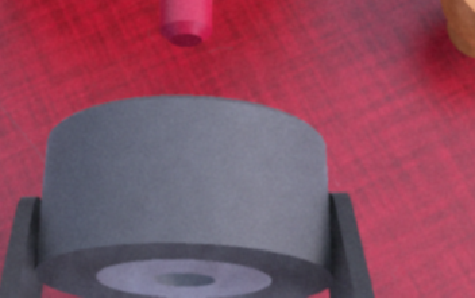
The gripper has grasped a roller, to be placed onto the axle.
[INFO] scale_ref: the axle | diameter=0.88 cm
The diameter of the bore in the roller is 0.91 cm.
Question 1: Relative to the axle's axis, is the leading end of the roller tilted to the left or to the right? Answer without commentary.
Right
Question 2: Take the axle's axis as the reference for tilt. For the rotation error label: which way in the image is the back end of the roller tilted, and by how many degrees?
Left, 2°
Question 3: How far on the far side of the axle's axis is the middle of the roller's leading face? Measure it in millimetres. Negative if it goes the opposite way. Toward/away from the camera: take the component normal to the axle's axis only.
-3
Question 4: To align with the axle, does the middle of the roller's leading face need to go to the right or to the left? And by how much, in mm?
0 mm
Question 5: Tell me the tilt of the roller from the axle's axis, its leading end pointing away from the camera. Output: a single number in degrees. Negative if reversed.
0
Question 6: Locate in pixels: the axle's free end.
[186, 40]
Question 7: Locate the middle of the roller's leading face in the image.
[186, 144]
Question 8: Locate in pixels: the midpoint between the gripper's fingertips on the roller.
[184, 214]
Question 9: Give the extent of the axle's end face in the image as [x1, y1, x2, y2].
[169, 33, 202, 47]
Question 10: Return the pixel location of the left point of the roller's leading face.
[48, 142]
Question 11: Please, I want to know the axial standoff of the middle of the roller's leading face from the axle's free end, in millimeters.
19
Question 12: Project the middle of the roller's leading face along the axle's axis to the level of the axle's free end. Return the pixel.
[185, 33]
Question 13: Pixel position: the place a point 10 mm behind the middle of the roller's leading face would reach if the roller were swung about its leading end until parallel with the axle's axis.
[186, 210]
